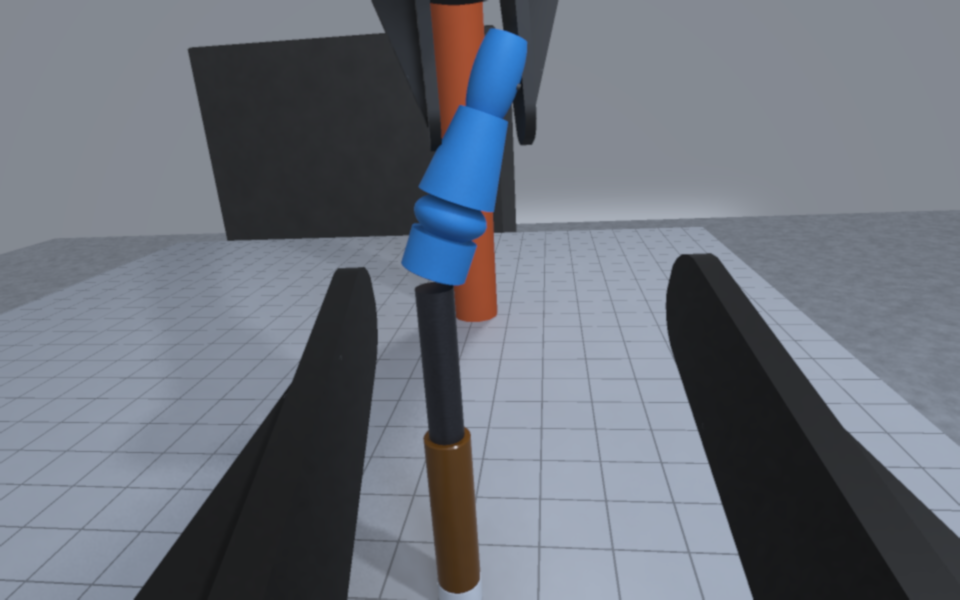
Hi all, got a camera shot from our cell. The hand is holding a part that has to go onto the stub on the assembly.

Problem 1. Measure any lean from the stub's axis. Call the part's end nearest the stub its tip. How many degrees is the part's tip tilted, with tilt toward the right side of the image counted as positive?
-21.9°
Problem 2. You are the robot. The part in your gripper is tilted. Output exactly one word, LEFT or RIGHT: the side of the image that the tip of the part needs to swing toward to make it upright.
RIGHT
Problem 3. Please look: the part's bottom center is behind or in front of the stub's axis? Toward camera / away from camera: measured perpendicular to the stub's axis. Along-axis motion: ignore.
Behind
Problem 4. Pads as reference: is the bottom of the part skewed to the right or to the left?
Left
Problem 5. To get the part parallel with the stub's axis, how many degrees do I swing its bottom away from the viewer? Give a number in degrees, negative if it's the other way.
1.3
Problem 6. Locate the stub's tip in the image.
(434, 287)
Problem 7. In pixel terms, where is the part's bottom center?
(433, 272)
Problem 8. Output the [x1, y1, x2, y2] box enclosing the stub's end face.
[414, 281, 453, 294]
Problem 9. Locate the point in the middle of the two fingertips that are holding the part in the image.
(482, 145)
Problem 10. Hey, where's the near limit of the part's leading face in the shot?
(434, 281)
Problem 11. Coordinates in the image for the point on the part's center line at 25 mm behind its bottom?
(454, 206)
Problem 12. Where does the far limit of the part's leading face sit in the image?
(432, 264)
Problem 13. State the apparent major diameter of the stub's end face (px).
39
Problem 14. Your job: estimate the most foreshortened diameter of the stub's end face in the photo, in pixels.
12
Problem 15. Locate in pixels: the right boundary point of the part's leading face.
(464, 281)
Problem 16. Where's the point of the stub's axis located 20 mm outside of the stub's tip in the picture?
(429, 233)
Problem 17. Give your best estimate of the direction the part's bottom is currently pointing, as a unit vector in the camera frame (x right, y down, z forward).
[-0.32, 0.91, 0.26]
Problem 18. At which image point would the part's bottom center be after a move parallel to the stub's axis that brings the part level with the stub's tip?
(434, 285)
